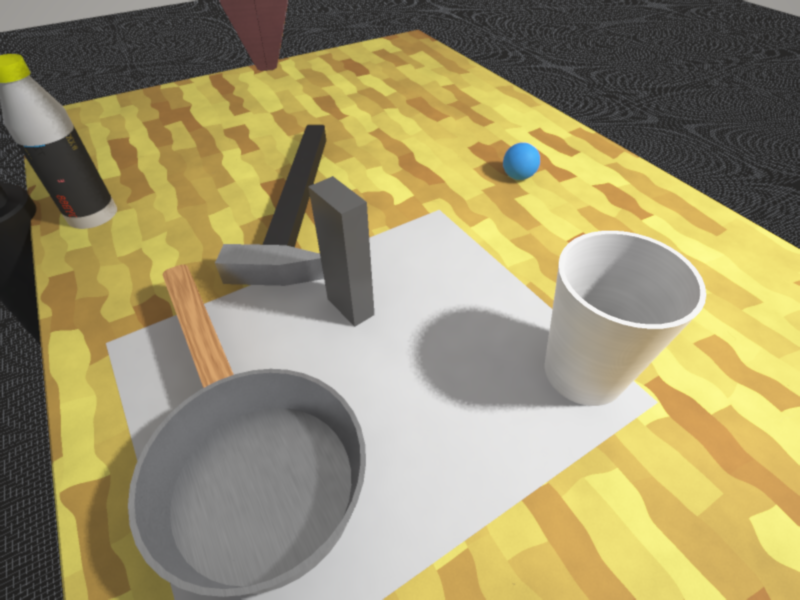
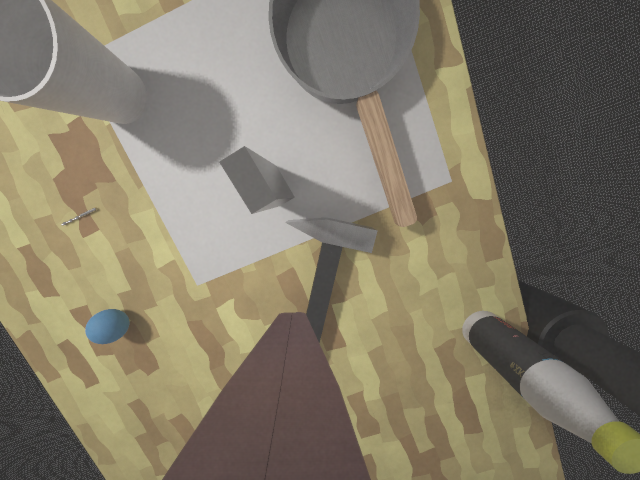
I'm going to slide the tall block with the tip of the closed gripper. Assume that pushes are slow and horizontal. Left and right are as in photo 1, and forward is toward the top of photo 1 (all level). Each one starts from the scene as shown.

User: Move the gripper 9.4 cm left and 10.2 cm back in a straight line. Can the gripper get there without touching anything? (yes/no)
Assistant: yes

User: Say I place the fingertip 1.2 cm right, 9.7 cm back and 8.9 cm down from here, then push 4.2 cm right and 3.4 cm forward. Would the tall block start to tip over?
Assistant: Yes
